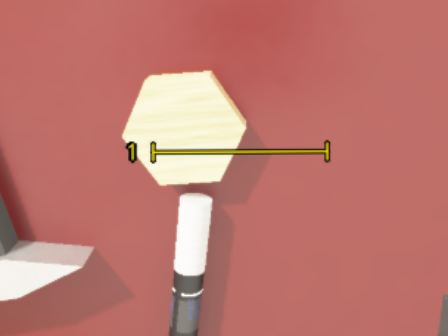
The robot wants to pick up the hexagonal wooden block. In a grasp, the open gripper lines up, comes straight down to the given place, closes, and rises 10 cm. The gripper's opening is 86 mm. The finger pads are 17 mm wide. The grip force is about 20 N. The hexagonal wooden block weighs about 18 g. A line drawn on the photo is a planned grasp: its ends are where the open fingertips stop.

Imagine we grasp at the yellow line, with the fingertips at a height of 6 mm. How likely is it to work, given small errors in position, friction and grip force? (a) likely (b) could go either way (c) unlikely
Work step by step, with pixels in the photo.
Open fingertips: [153, 152] and [327, 151]
Way in: a finger hits the hexagonal wooden block at [151, 173].
Answer: c
